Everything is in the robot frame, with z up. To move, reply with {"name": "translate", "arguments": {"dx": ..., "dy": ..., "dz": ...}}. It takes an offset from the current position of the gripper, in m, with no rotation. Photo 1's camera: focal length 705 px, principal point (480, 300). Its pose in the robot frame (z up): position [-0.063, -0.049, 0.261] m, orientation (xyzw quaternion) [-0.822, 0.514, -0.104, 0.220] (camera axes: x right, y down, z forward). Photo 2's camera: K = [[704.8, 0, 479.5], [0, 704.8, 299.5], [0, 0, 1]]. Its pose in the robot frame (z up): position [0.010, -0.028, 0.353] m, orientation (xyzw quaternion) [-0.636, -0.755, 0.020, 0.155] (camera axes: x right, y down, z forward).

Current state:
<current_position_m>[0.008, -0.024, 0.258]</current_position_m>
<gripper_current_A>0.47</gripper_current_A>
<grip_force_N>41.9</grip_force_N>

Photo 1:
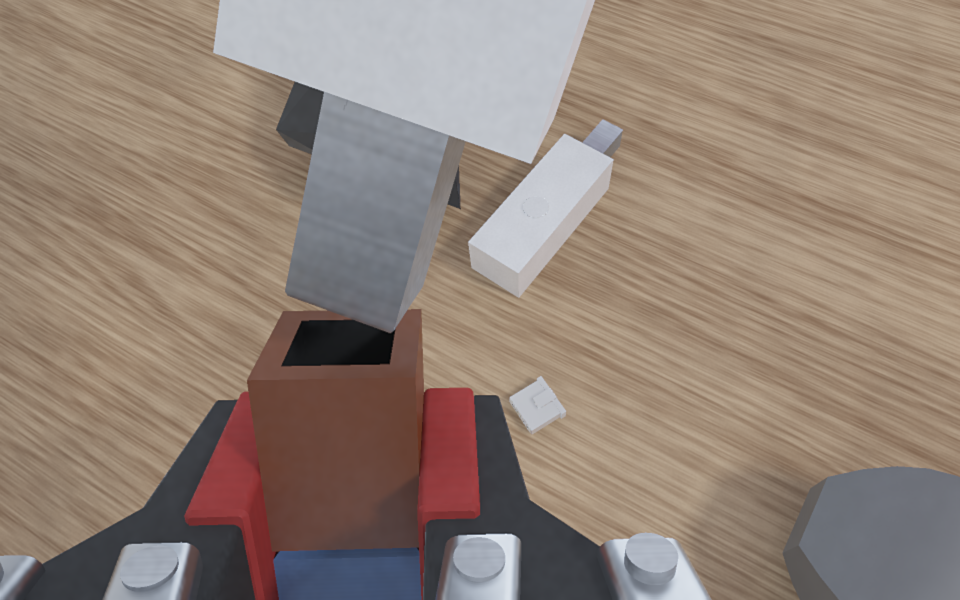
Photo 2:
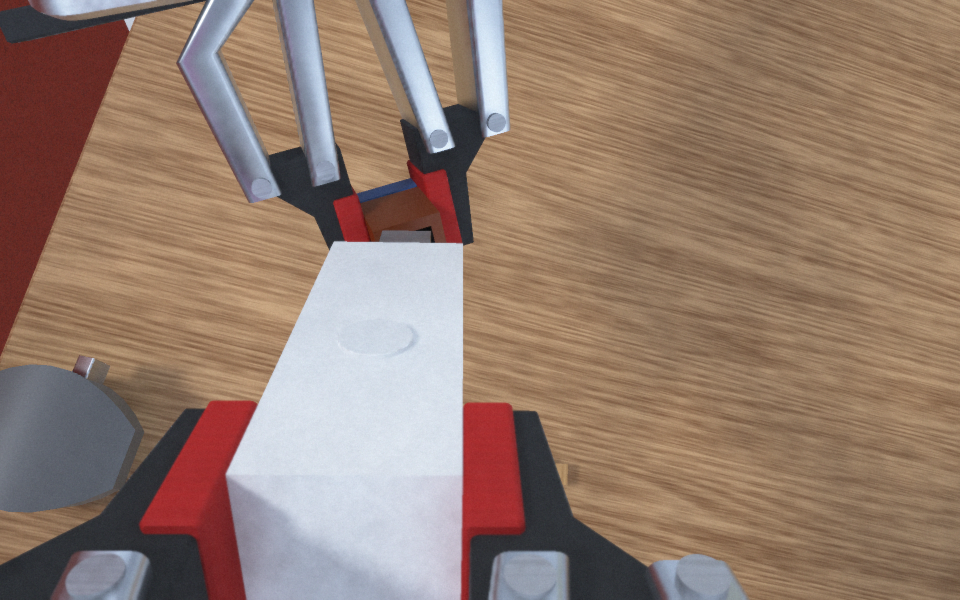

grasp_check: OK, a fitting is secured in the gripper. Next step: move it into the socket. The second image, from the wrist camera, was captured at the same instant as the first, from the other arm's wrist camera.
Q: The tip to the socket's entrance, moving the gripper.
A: {"name": "translate", "arguments": {"dx": -0.003, "dy": 0.002, "dz": -0.008}}

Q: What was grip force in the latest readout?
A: 41.9 N
